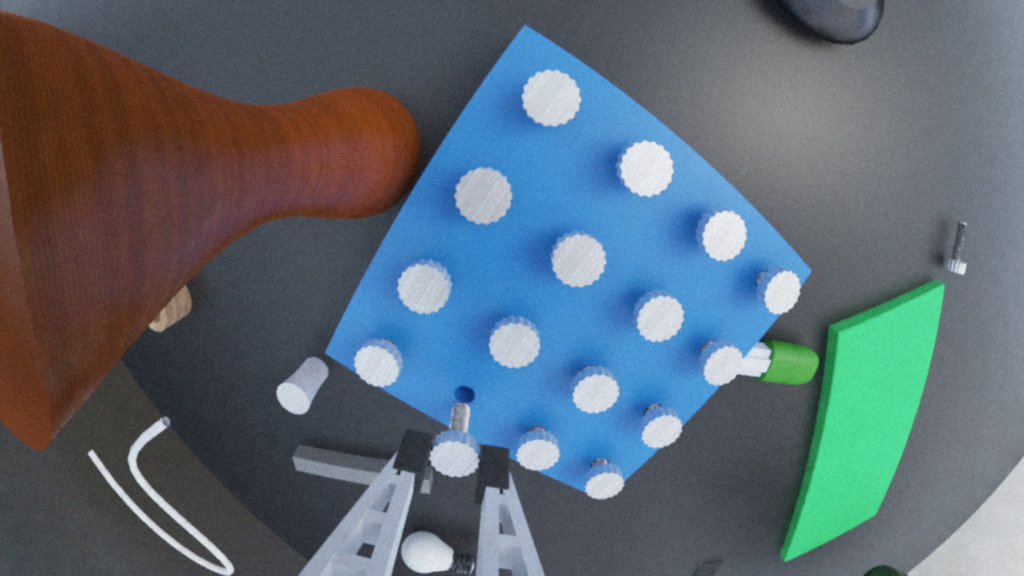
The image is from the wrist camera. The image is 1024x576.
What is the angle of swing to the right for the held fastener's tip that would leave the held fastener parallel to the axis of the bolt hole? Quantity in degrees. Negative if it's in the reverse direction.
+2

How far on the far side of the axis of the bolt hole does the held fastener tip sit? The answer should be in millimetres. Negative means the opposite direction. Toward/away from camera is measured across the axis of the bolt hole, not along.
+4

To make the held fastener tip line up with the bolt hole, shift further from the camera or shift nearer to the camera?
nearer
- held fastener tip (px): (461, 409)
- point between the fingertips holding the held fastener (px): (456, 448)
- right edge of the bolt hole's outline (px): (474, 397)
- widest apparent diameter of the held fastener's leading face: 17 px
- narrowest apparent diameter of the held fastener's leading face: 14 px
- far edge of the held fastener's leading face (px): (459, 415)
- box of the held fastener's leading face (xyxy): [452, 402, 469, 416]
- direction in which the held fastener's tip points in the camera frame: [-0.03, -0.33, 0.94]
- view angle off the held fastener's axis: 36 deg
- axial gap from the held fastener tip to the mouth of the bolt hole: 2 mm
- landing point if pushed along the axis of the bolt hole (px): (461, 405)
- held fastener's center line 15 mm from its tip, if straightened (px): (455, 437)
